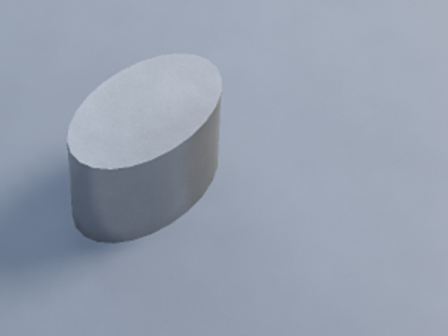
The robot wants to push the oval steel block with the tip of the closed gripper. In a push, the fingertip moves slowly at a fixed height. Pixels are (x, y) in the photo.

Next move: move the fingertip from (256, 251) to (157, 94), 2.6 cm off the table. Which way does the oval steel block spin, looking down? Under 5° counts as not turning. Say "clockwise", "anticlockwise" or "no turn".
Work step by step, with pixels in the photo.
In the photo, it goes mostly up.
The center of mass is at (146, 147). Projected to the push's height, it's at (146, 131).
The push's line passes right of the center of mass.
Pushing up, right of the center of mass, turns it counterclockwise.
Answer: anticlockwise
